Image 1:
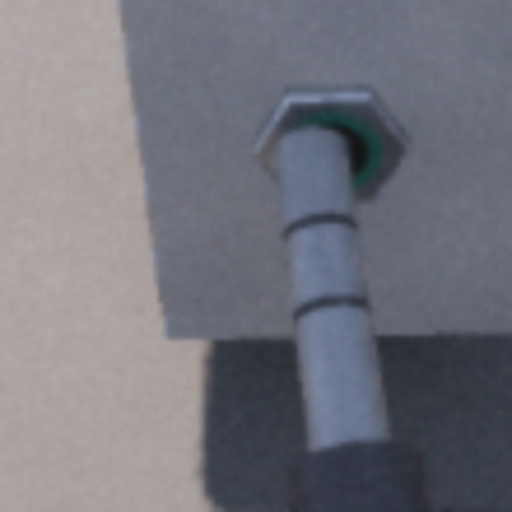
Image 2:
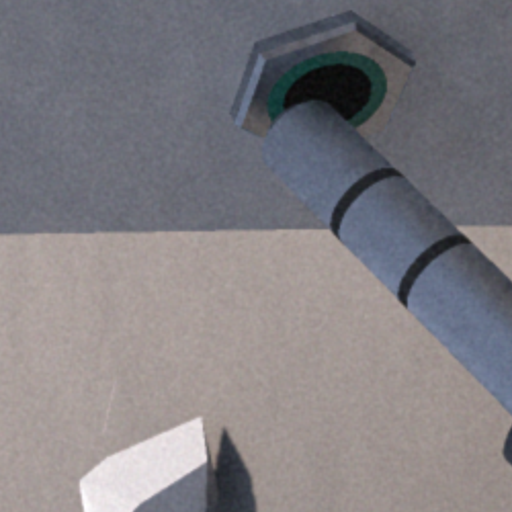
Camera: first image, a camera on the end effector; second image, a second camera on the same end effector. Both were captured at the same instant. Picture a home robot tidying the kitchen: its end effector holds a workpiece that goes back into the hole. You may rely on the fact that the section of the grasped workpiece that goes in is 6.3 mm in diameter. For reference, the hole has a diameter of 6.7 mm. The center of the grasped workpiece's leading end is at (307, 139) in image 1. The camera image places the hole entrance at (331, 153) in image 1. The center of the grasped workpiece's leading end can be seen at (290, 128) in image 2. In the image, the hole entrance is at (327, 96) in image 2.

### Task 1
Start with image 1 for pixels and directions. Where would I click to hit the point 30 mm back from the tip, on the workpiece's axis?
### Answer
(353, 467)
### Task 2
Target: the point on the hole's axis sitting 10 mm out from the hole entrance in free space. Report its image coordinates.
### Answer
(331, 230)
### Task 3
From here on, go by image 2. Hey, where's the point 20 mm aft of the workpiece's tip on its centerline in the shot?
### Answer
(467, 302)
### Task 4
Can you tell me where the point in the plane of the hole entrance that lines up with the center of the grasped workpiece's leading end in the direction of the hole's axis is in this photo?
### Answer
(285, 114)
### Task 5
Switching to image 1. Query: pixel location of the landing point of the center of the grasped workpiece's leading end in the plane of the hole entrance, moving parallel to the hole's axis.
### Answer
(307, 129)
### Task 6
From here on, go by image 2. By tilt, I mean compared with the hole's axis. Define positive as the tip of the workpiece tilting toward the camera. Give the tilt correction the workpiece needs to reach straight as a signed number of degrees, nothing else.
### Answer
-5
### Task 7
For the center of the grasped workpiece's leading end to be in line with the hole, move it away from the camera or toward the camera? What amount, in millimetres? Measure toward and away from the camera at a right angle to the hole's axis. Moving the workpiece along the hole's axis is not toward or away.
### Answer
toward, 0.3 mm
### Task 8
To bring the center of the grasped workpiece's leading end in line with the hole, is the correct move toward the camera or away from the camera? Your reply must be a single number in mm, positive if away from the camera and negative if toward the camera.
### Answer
-0.3
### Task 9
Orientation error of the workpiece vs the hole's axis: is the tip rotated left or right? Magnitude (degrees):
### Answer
left, 20°
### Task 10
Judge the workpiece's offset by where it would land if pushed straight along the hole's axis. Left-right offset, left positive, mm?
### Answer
3.3 mm
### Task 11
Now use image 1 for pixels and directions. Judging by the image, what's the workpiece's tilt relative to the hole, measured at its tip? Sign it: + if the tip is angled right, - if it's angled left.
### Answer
-7°
